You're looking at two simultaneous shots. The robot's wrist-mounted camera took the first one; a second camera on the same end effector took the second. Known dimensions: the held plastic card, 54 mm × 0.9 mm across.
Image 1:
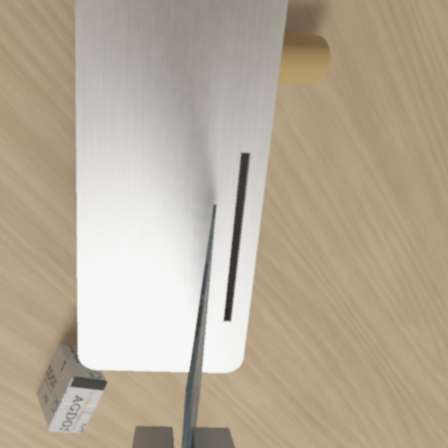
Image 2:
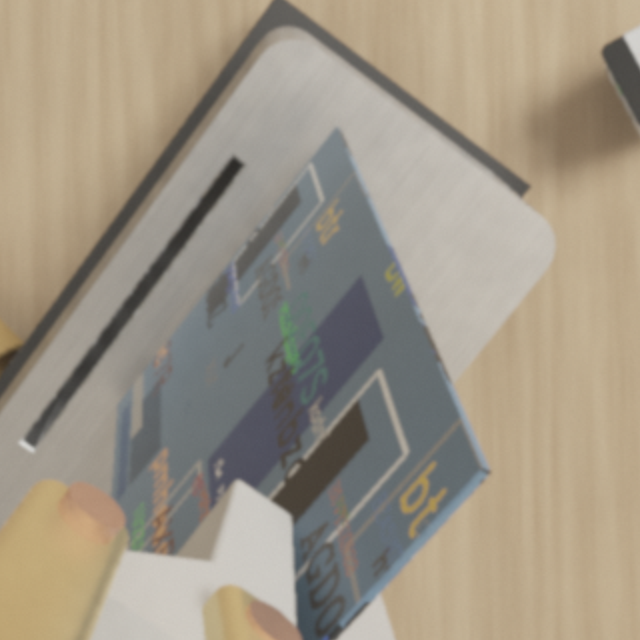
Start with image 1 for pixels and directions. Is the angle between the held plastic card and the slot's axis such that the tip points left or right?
Right

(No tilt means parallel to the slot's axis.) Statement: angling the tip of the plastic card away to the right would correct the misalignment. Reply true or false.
false

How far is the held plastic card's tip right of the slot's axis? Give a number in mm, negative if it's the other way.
-12

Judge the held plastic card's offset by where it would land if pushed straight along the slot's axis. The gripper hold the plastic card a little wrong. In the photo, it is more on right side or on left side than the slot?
Left side

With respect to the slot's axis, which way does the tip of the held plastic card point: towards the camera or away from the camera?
Away

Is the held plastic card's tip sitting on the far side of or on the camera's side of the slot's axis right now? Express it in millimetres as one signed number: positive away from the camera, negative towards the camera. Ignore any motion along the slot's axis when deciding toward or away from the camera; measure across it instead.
11
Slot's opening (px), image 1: (235, 242)
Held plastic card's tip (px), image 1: (208, 290)
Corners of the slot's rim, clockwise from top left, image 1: (241, 154), (249, 154), (230, 320), (223, 320)
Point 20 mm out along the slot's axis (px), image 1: (247, 277)
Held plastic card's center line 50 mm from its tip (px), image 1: (195, 395)
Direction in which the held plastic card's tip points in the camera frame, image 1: [0.15, -0.27, 0.95]
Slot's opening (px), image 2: (130, 307)
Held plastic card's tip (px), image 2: (224, 272)
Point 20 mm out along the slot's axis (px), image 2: (114, 347)
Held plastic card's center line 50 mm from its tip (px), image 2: (245, 461)
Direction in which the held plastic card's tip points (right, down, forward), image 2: [-0.07, -0.40, 0.91]
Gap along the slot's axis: 5 mm
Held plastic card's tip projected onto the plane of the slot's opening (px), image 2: (225, 264)
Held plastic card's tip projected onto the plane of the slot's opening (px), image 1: (206, 282)
